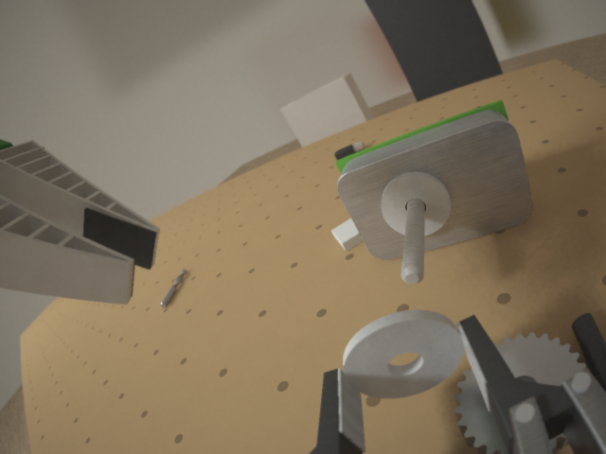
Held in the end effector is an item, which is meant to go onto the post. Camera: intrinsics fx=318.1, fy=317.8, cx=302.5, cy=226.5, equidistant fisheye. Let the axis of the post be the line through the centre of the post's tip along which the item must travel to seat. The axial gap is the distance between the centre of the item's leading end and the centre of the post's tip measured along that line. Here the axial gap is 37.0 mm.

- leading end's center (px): (402, 354)
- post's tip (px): (412, 278)
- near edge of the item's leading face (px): (405, 310)
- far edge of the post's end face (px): (411, 283)
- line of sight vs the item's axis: 50°
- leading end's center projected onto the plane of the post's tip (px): (411, 278)
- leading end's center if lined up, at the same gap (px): (403, 355)

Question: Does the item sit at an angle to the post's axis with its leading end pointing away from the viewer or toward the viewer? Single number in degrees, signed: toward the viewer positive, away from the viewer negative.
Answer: -8

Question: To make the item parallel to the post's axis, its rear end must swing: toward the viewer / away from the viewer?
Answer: away

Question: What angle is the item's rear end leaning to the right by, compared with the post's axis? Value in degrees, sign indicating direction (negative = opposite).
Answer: 16

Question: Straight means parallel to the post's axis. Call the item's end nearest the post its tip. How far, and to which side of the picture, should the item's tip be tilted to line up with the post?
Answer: 16° to the right

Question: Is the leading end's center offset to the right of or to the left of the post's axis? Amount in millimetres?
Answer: 0 mm
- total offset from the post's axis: 1 mm
